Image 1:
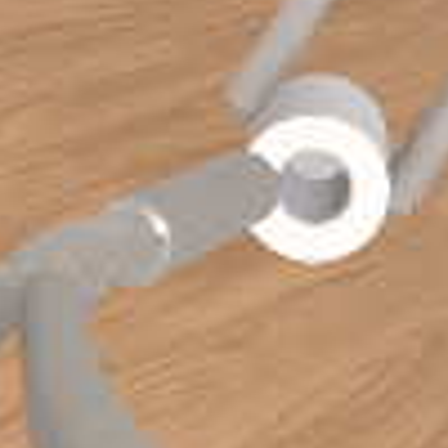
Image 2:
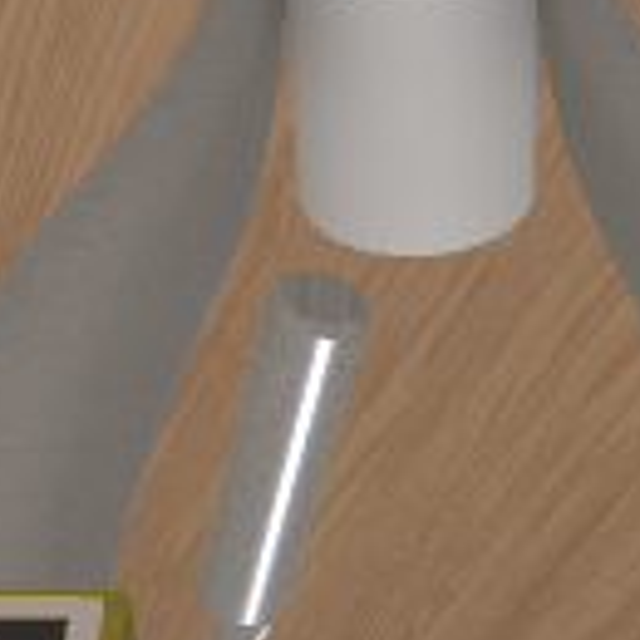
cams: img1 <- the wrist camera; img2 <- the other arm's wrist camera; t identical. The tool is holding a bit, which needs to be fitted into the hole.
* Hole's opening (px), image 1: (313, 189)
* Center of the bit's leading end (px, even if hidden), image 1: (246, 186)
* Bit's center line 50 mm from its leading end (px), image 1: (116, 249)
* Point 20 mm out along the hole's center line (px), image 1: (309, 227)
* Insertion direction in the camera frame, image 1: [0.21, -0.39, 0.90]
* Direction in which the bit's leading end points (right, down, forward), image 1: [0.44, -0.27, 0.86]
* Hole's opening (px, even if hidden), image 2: (416, 188)
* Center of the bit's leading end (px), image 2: (321, 296)
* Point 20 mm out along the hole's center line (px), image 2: (422, 349)
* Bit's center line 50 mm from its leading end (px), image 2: (235, 612)
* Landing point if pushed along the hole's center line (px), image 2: (313, 182)
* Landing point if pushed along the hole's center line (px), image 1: (252, 162)
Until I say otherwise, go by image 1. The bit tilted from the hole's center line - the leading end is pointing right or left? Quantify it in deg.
Right, 15°
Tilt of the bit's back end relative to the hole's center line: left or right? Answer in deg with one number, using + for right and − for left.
-15
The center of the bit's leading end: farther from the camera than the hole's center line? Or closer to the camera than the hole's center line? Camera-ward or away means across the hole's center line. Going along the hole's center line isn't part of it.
Closer
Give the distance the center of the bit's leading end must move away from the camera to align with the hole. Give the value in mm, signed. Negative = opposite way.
+2.5
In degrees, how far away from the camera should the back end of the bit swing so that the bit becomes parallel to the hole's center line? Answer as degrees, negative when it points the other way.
+4
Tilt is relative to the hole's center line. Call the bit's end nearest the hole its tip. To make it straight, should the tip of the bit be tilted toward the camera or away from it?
The tip should be tilted 4° toward the camera.
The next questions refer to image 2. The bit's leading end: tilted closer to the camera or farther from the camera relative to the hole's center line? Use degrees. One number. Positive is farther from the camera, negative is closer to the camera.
-3
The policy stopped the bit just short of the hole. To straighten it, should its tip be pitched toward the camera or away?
Its tip should be pitched away from the camera.
